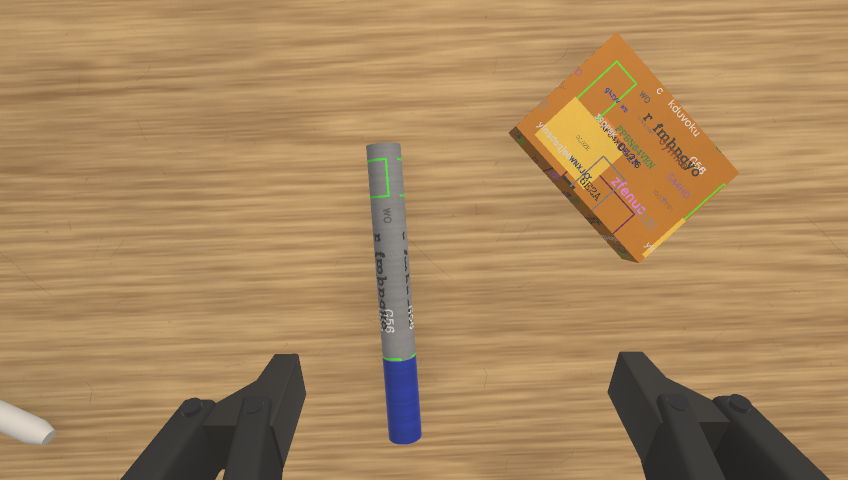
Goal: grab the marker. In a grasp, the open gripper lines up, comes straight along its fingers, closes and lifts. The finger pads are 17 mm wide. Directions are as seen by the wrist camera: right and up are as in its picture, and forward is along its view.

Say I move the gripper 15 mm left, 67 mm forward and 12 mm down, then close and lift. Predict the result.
It slips out as the fingers close.

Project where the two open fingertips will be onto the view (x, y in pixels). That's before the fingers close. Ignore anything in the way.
[313, 353] and [514, 351]
